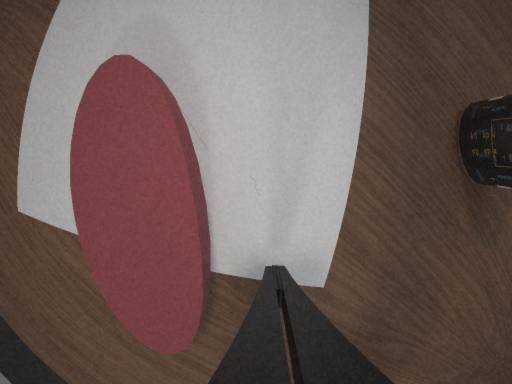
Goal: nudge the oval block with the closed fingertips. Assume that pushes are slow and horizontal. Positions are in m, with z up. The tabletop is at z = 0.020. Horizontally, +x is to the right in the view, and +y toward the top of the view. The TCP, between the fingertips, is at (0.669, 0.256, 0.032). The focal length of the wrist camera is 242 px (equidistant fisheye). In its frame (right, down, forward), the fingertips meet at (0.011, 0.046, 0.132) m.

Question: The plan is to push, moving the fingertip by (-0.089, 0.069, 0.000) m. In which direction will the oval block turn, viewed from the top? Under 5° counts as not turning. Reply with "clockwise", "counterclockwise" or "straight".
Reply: counterclockwise

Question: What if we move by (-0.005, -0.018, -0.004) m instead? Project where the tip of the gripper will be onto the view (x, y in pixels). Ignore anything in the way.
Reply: (264, 295)
